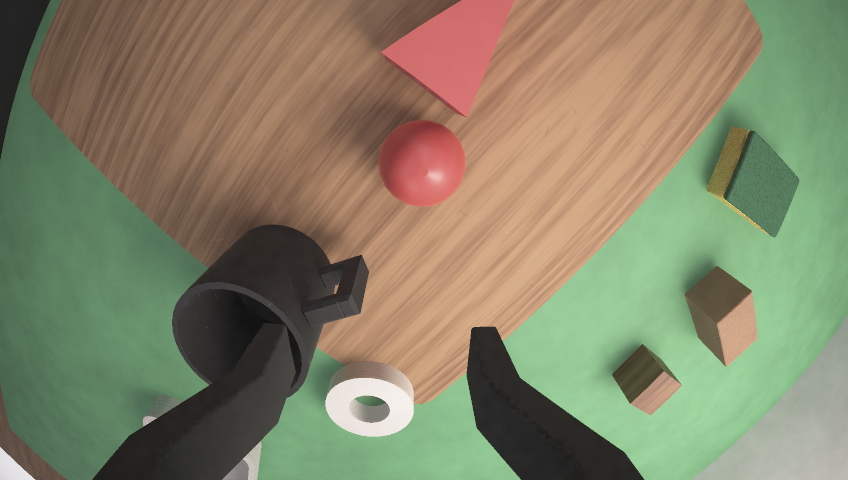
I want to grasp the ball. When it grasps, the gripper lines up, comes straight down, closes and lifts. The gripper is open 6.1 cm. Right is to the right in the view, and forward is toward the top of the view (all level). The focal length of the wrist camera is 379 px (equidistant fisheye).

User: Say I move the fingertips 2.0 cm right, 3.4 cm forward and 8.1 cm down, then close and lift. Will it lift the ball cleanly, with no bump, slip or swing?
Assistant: No
